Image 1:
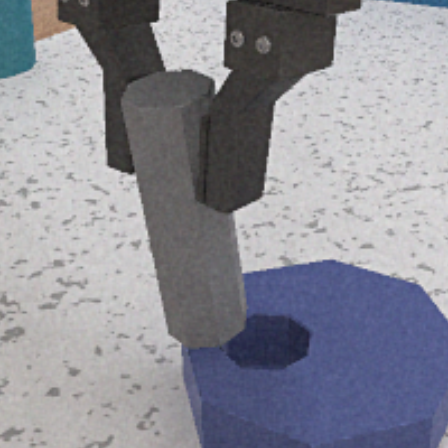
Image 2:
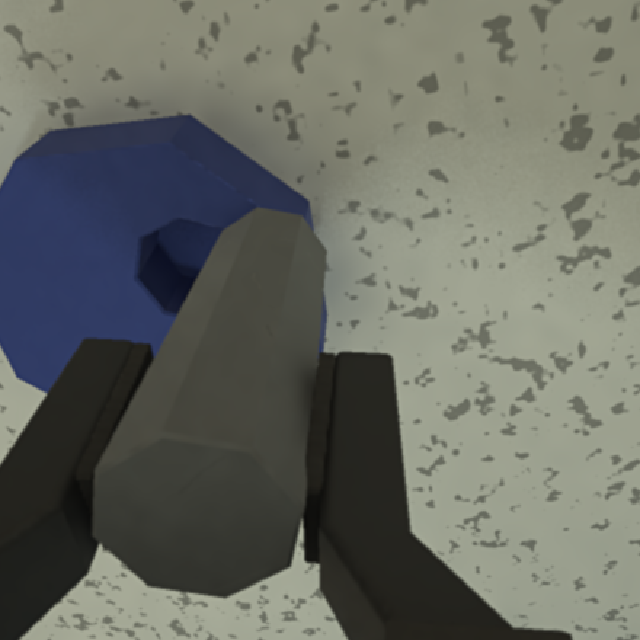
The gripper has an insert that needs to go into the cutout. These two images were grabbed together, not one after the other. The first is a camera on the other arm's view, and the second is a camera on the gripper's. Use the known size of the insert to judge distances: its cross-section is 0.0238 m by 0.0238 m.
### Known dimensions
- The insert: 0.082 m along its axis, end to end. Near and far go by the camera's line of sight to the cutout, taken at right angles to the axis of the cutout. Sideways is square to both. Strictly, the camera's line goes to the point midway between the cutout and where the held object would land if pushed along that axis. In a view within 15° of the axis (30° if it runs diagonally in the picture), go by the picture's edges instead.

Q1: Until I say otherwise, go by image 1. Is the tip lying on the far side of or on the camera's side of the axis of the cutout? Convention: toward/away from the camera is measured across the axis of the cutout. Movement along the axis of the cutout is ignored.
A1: Far side
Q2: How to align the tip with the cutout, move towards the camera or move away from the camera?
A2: Towards
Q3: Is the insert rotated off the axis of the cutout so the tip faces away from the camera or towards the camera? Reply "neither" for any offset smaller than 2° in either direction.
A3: Away
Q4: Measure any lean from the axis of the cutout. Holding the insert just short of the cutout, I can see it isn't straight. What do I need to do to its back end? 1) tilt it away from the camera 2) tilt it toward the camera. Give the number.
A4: 1
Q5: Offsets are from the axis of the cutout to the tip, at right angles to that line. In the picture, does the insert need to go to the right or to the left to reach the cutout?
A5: It needs to go to the right.
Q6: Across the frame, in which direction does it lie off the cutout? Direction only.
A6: left
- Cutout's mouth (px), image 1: [266, 339]
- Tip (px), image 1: [208, 321]
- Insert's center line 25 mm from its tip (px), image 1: [197, 257]
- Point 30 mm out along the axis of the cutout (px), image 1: [267, 256]
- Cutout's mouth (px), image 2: [194, 273]
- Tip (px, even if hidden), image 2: [272, 260]
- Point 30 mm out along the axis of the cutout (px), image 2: [159, 351]
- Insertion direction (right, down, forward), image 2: [0.06, -0.56, 0.83]
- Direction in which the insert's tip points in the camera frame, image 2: [0.02, -0.44, 0.90]
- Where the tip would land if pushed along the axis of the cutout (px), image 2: [273, 256]
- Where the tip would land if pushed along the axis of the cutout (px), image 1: [208, 326]
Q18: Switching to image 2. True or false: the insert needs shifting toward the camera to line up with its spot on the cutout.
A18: False
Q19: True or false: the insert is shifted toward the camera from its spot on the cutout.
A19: True
